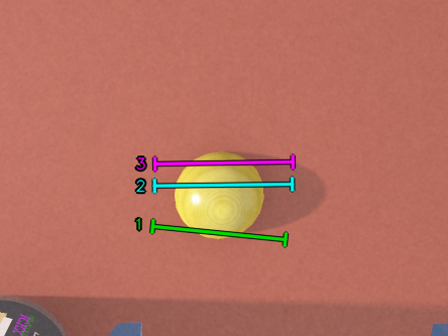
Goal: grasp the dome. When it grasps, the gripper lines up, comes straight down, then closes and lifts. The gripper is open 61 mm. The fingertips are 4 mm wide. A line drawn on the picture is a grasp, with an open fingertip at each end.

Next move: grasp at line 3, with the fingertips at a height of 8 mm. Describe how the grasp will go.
A finger catches its edge, and pushes it aside.
